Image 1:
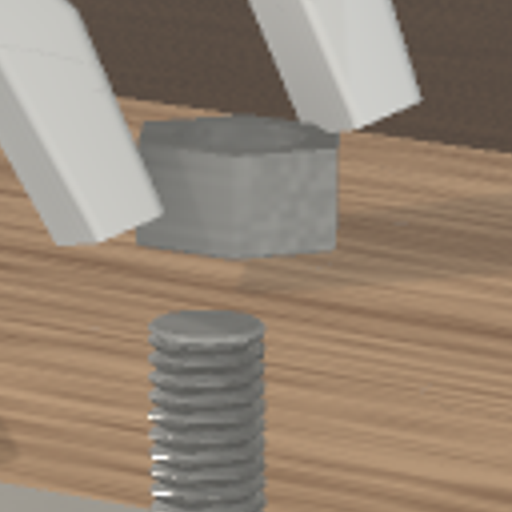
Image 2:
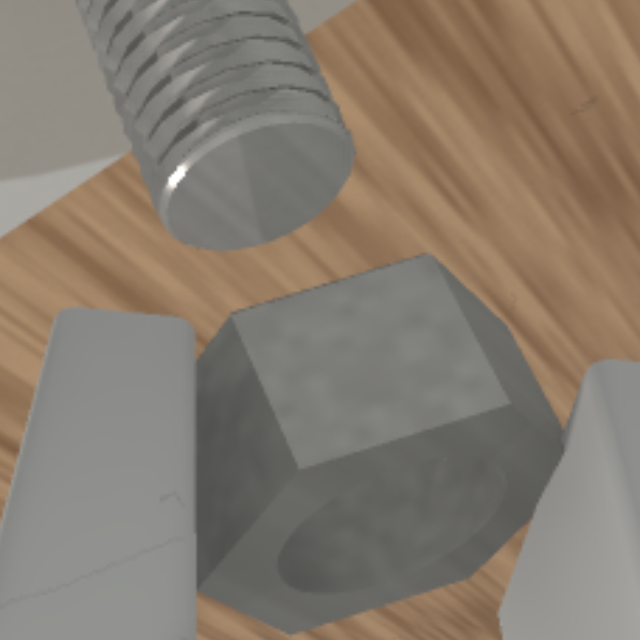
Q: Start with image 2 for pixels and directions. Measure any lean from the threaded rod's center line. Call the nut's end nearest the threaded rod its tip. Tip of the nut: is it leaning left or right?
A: Left.

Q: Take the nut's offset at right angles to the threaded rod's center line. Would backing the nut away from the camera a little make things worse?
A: Yes

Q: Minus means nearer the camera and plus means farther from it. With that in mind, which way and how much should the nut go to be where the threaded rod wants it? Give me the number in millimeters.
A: -4.6 mm

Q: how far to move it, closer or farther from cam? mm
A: closer, 4.6 mm
